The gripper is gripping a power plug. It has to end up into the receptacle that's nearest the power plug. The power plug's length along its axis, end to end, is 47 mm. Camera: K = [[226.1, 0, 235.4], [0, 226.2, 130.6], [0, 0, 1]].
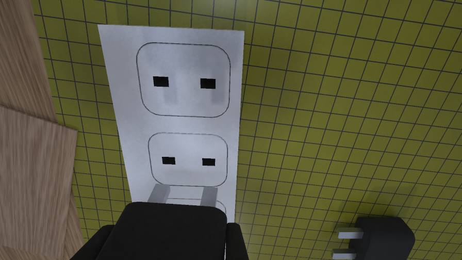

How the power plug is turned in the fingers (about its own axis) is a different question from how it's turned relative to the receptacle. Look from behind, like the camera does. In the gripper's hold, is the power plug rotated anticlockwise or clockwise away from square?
It's rotated clockwise by 2 degrees.
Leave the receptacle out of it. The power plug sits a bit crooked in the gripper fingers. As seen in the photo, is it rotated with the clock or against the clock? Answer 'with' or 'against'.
with
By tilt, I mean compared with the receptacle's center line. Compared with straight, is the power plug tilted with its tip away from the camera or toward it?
It's tilted with its tip toward the camera.
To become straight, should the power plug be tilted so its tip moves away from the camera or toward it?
It should be tilted so its tip moves away from the camera.
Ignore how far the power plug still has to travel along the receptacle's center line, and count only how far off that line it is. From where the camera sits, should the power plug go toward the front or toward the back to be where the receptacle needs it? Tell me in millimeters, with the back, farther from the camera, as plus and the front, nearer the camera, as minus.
+1.4 mm
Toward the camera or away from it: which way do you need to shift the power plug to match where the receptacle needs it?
Away
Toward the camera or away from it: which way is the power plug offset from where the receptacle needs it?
Toward
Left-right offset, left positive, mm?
-3.4 mm
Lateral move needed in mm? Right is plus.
-3.4 mm
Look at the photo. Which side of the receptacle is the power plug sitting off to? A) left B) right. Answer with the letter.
B
